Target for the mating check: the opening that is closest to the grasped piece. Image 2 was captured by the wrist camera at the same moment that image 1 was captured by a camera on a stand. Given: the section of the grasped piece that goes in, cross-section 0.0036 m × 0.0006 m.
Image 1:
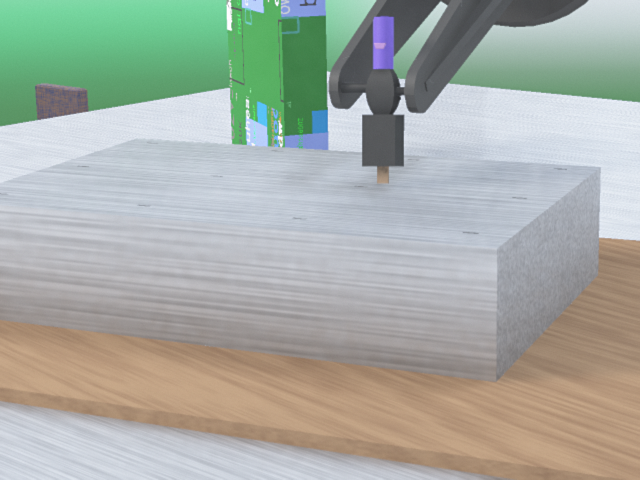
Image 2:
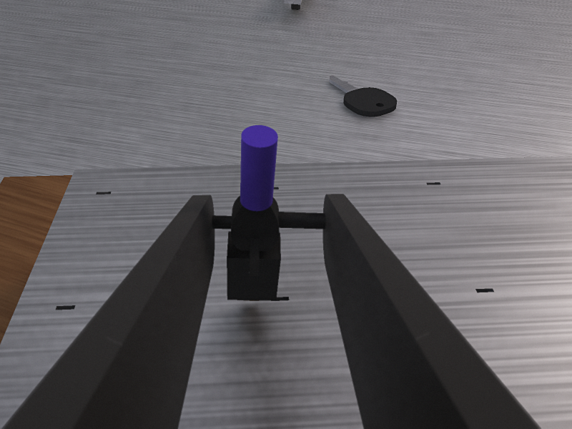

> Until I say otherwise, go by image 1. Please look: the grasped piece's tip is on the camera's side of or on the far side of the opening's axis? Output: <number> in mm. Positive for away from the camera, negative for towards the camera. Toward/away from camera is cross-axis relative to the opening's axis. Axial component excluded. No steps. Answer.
-1.6

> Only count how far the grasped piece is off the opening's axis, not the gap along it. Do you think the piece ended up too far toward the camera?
Yes

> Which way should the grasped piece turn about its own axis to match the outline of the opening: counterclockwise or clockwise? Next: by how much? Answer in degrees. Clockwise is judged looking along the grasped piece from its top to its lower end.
2° counterclockwise

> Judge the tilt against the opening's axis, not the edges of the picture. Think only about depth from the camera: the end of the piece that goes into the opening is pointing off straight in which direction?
Toward the camera

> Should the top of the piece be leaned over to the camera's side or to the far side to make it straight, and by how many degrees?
To the camera's side, 10 degrees.

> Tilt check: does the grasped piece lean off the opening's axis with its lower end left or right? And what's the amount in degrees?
1° left
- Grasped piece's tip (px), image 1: (382, 183)
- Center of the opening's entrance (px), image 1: (361, 186)
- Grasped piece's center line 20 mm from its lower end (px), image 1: (383, 114)
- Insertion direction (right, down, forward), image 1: [0.02, 0.97, 0.24]
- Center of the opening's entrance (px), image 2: (280, 298)
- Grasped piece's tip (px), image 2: (251, 299)
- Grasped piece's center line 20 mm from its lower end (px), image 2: (254, 244)
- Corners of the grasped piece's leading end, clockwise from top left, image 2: (243, 298), (259, 298), (259, 301), (243, 300)
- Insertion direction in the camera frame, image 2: [-0.01, 0.78, 0.63]
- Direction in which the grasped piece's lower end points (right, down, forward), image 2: [-0.08, 0.66, 0.75]
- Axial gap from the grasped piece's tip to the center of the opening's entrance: 1.2 mm
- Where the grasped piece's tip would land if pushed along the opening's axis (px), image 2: (251, 303)
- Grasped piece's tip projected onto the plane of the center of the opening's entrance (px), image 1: (383, 187)

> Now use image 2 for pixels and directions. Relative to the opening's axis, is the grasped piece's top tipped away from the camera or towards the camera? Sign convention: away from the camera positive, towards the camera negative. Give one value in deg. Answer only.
-10
